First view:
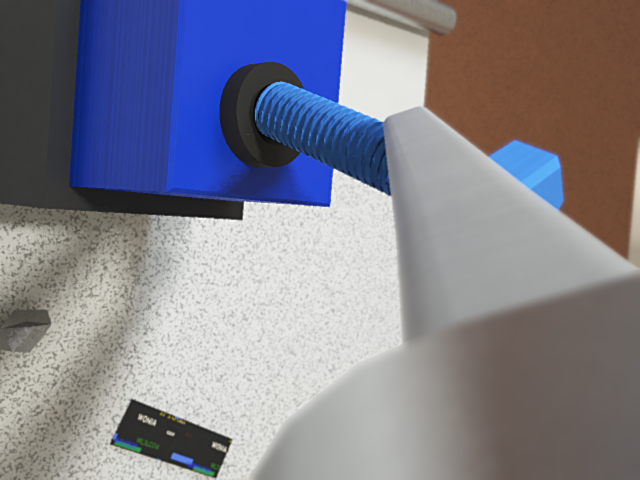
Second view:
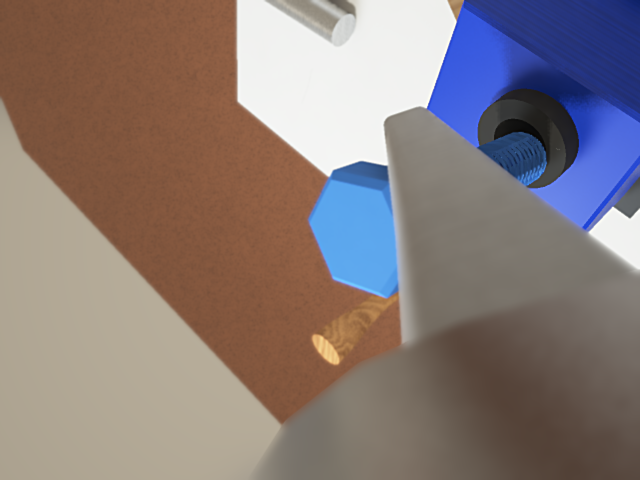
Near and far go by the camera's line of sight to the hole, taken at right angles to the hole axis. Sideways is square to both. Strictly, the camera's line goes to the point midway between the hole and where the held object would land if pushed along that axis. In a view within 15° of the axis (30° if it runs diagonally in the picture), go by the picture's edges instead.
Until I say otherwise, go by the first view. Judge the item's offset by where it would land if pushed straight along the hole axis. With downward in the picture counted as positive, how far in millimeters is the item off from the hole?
-1.7 mm
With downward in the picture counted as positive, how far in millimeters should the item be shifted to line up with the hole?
+1.7 mm
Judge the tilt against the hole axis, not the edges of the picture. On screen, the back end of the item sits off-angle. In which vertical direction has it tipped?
Down
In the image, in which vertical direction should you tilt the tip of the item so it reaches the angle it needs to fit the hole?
Down
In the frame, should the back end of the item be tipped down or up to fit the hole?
up
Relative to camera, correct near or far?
Far
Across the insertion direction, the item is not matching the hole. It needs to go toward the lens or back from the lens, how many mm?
Back from the lens, 2.7 mm.
